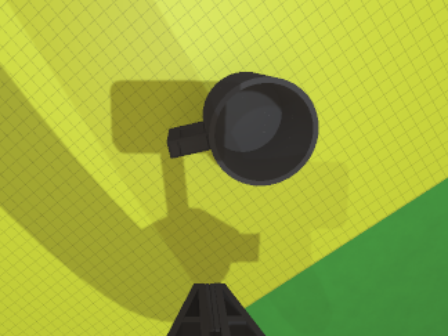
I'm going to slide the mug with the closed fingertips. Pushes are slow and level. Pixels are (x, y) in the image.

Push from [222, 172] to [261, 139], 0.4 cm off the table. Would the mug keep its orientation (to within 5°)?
No
